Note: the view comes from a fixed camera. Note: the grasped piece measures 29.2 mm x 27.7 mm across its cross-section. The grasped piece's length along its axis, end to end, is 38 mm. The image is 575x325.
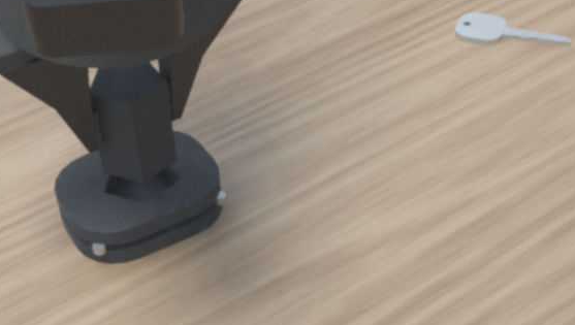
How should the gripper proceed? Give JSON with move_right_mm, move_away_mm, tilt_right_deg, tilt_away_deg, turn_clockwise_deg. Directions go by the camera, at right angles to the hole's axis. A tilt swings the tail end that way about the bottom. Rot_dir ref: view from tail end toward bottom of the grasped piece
{"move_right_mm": -0.3, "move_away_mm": 0.2, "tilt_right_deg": 0, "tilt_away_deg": 0, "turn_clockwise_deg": 0}
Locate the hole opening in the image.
(141, 177)
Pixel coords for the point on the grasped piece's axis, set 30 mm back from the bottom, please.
(128, 97)
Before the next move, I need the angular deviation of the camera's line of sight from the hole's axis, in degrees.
51°
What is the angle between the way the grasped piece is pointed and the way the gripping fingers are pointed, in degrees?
5°
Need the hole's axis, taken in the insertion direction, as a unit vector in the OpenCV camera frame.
[0.09, 0.76, 0.64]
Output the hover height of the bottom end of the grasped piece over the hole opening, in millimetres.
9.7 mm
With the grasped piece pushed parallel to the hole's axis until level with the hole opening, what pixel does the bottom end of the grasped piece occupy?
(142, 177)
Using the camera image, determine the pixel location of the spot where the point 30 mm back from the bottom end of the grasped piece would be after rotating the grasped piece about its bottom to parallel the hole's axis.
(128, 97)
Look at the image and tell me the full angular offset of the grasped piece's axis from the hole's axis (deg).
1°
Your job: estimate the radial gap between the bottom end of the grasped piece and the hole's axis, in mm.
0.3 mm
